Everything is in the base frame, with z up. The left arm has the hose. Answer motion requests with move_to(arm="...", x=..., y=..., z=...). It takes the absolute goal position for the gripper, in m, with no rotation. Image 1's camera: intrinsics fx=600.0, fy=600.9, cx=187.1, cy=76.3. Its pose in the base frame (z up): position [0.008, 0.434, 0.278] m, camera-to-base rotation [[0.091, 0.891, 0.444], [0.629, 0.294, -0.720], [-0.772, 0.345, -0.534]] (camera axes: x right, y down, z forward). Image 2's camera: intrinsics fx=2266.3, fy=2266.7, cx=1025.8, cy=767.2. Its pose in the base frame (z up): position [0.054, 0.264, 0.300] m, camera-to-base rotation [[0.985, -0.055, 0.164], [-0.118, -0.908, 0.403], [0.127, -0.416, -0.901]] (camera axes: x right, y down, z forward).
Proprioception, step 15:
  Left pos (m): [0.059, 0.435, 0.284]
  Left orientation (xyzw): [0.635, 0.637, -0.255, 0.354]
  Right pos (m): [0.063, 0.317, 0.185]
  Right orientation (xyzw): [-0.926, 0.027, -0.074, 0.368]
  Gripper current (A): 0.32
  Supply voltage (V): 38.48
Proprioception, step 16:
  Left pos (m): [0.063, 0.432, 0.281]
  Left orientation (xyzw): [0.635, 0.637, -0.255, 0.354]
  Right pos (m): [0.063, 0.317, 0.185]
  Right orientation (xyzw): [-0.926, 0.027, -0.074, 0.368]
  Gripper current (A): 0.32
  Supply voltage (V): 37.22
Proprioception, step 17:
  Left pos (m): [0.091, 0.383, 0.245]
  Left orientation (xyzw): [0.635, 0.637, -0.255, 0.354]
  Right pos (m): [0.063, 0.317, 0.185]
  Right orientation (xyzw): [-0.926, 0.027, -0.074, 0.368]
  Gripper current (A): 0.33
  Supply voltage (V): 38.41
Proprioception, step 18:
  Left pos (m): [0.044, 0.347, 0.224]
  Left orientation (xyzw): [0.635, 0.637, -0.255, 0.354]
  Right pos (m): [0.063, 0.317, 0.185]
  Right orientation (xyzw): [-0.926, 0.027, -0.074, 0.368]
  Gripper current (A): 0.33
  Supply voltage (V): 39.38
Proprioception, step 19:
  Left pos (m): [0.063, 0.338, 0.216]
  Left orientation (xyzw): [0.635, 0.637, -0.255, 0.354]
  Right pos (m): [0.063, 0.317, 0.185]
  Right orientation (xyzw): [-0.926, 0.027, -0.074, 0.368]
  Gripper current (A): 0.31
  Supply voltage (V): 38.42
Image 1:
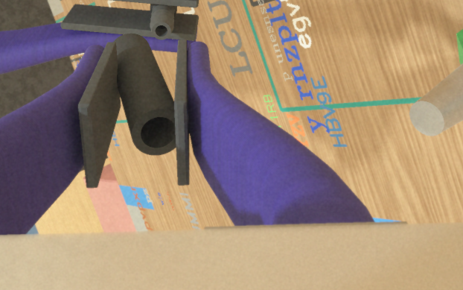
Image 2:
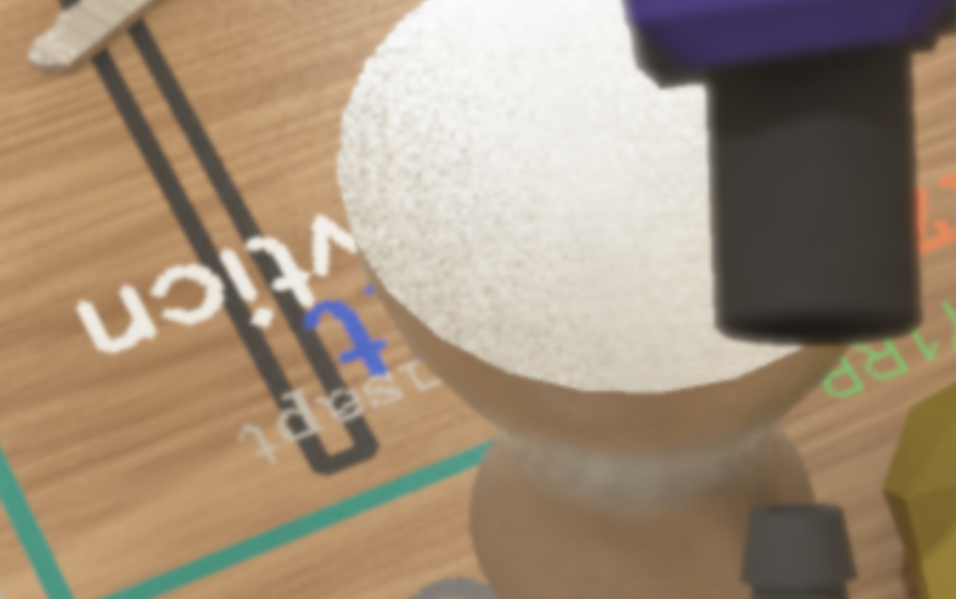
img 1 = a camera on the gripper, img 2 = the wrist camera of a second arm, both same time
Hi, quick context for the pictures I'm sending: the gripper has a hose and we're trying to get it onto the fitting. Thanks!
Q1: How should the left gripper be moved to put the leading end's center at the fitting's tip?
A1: move_to(arm="left", x=0.062, y=0.335, z=0.205)
